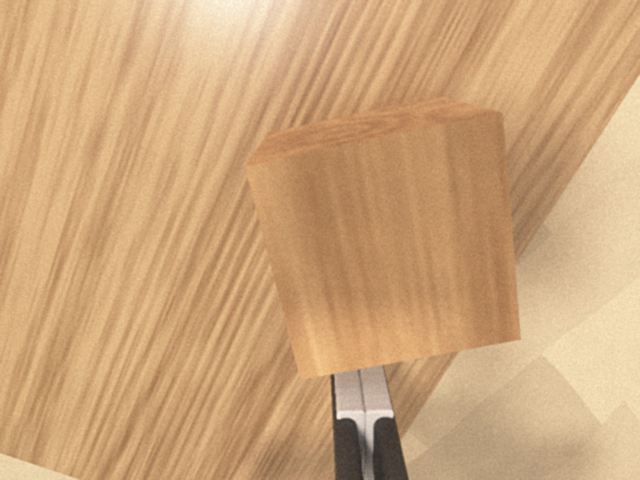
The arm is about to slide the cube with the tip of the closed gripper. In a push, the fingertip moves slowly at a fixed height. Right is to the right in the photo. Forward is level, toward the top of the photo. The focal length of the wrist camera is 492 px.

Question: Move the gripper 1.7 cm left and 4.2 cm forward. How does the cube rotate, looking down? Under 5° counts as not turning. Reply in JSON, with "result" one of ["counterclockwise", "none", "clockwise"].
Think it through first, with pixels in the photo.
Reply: The push goes from (354, 363) to (299, 240).
In the photo, it goes mostly up.
The center of mass is at (377, 222). Projected to the push's height, it's at (374, 214).
The push's line passes left of the center of mass.
Pushing up, left of the center of mass, turns it clockwise.
Answer: {"result": "clockwise"}
